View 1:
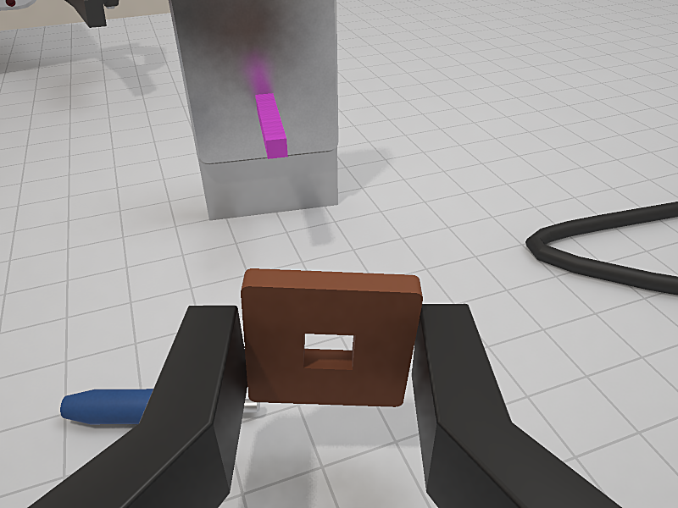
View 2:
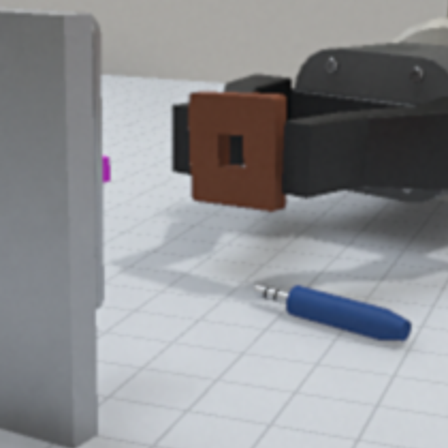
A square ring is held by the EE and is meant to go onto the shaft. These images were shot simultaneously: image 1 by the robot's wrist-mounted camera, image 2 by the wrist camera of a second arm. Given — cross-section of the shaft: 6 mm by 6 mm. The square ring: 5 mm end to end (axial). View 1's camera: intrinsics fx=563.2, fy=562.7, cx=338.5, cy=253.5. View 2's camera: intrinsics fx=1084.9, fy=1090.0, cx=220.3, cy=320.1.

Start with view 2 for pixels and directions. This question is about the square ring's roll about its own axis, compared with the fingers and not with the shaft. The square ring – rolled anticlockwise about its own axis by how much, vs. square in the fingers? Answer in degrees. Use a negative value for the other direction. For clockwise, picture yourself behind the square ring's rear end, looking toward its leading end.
-3.6

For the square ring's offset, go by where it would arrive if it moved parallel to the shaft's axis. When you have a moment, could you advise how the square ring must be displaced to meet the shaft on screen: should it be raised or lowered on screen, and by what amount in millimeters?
Raised, 5.8 mm

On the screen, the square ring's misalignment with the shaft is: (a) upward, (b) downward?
(b) downward

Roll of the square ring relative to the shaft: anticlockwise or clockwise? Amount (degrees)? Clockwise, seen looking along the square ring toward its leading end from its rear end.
Clockwise, 3.6 degrees

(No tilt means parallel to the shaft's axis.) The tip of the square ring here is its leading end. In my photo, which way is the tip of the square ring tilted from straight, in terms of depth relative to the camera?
Away from the camera

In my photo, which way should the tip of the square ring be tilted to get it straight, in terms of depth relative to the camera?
Toward the camera

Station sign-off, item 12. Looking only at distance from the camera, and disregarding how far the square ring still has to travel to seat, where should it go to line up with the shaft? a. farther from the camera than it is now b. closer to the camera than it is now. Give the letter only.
b

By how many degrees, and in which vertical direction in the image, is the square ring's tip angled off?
4.4° up

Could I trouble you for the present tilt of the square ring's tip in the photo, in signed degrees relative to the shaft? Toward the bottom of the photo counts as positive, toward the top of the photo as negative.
-4.4°

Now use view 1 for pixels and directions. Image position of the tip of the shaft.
[277, 148]

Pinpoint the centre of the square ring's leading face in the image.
[329, 332]

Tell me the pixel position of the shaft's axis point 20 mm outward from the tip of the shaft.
[286, 182]

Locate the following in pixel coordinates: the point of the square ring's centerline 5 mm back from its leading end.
[328, 351]

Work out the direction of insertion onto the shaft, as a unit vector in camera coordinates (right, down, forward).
[-0.20, -0.59, 0.78]

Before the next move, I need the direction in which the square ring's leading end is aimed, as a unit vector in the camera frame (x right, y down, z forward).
[0.00, -0.61, 0.79]

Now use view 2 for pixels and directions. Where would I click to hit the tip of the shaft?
[99, 167]

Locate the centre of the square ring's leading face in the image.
[230, 151]

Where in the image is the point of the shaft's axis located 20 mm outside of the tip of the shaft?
[145, 154]

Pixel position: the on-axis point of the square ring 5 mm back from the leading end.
[241, 149]

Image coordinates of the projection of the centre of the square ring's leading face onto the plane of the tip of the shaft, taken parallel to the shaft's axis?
[93, 195]

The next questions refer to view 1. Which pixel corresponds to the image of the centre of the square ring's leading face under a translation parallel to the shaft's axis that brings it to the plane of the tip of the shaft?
[285, 168]
